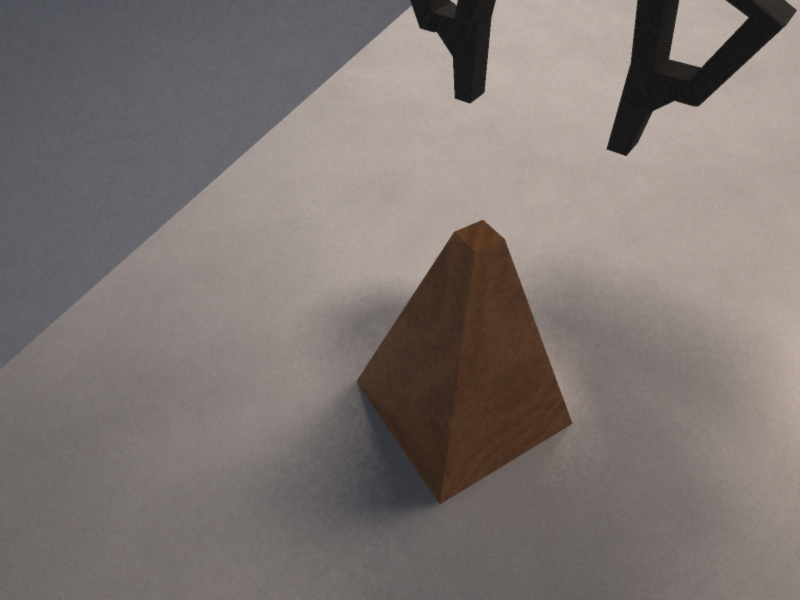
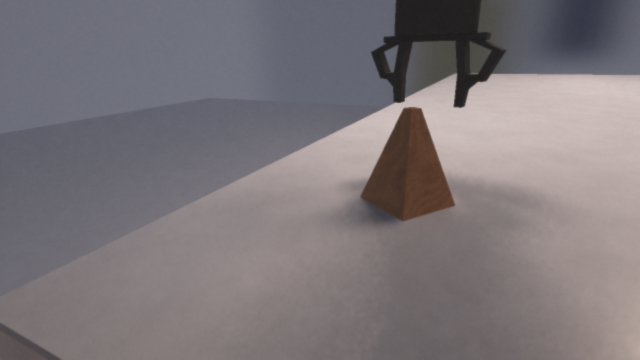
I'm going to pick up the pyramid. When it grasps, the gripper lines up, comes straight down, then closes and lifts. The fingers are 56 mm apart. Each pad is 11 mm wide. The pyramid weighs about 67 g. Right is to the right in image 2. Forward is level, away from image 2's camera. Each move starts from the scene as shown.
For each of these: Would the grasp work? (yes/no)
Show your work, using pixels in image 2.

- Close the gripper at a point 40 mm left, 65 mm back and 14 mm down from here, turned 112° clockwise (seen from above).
Open fingertips: [374, 136] and [424, 128]
Their height above the table: 60 mm
Way in: clear.
The fingers overlap it by 17 mm from their tips.
Width at the pads: 22 mm
Once gripped, the pads press on it about 15° from head-on.
Weight: about 67 g
Center of mass: [407, 175], 9 mm horizontally from the middle of where it's gripped
The pads can hold that.
Answer: yes

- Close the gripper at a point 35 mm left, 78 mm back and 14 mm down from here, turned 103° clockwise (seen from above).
Open fingertips: [386, 140] and [430, 130]
Their height above the table: 60 mm
Way in: clear.
The fingers overlap it by 22 mm from their tips.
Width at the pads: 24 mm
Once gripped, the pads press on it about 20° from head-on.
Weight: about 67 g
Center of mass: [407, 175], 2 mm horizontally from the middle of where it's gripped
The pads can hold that.
Answer: yes

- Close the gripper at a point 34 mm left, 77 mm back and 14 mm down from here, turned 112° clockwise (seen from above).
Open fingertips: [384, 139] and [436, 131]
Their height above the table: 60 mm
Way in: clear.
The fingers overlap it by 22 mm from their tips.
Width at the pads: 22 mm
Once gripped, the pads press on it about 15° from head-on.
Weight: about 67 g
Center of mass: [407, 175], 2 mm horizontally from the middle of where it's gripped
The pads can hold that.
Answer: yes
